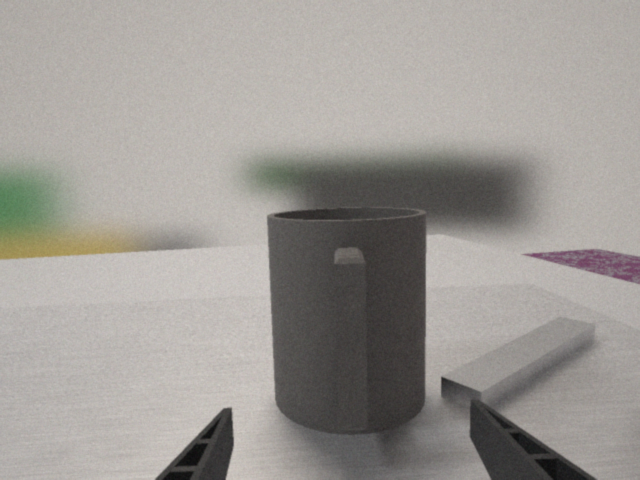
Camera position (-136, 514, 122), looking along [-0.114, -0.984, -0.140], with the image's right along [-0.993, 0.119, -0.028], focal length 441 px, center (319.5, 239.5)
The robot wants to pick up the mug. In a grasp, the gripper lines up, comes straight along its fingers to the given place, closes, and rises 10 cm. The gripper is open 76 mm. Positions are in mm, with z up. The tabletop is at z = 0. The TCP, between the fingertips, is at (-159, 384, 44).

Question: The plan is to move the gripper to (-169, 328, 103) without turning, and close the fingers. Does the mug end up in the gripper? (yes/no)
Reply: no

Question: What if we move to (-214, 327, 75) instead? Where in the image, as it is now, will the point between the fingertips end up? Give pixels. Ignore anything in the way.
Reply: (445, 278)

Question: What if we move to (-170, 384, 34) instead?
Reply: (385, 447)
